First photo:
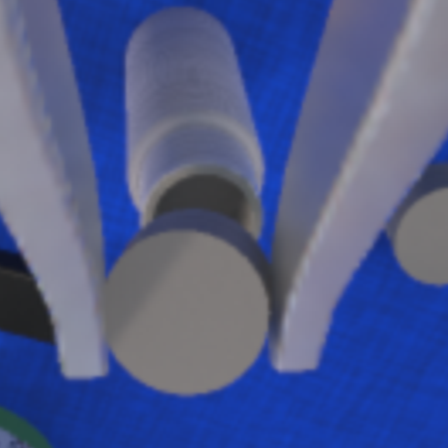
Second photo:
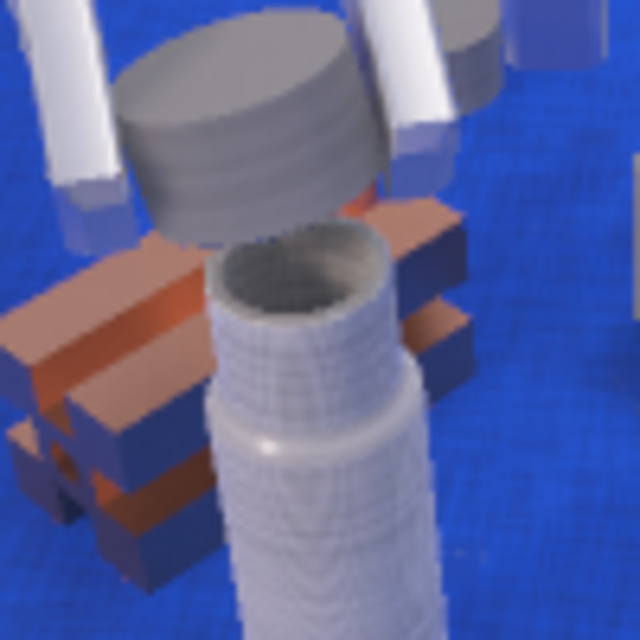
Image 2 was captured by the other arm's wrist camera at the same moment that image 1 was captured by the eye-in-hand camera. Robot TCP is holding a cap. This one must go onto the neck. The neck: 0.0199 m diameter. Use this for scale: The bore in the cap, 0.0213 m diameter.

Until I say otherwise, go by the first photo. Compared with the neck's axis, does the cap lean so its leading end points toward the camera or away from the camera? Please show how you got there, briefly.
Leading end at (194, 287)
10 mm back along its center line: (186, 307)
If it were straight, that would be at (197, 320)
The difference has a component of 13.8 px toward the camera
At about 5.94 px/mm, that's 13.8 / 5.94 = 2.3 mm
Its tail end leans asin(2.3 / 10) = 13° that way, so its leading end points away from the camera
=> Away
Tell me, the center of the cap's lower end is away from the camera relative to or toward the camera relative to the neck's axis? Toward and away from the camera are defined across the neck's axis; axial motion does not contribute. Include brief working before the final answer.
The first photo: leading end at (194, 287), neck at (202, 221)
The second photo: leading end at (269, 186), neck at (297, 264)
Let g be the gap along the axis, d the offset away from the first photo's camera, and s the offset to the right in the first photo
s ≈ -2.7 mm
In the first photo it looks 9.7 mm out along the axis: 0.43 g + 0.9 d + 0.02 s = 9.7
In the second photo it looks 8.2 mm out along the axis: 0.78 g - 0.61 d + 0.13 s = 8.2
Solving: g = 14.2 mm, d = 4.1 mm
=> Away
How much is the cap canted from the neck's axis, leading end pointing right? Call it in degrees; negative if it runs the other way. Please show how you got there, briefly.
Leading end at (194, 287)
10 mm back along its center line: (186, 307)
If it were straight, that would be at (197, 320)
The difference has a component of 9.0 px left
At about 6.78 px/mm, that's 9.0 / 6.78 = 1.3 mm
Its tail end leans asin(1.3 / 10) = 7° that way, so its leading end points right
=> 7
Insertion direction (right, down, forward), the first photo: [-0.03, -0.61, 0.79]
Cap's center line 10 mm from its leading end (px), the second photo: (239, 99)
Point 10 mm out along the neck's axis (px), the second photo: (287, 190)
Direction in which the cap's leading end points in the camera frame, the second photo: [0.22, 0.85, 0.48]
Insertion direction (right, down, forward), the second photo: [0.01, 0.78, 0.63]
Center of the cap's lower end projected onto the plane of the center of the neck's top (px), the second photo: (284, 293)
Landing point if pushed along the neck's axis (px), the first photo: (189, 246)
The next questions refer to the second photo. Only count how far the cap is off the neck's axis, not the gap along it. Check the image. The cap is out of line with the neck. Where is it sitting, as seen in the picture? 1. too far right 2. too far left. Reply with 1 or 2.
2
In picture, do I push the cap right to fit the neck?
Yes
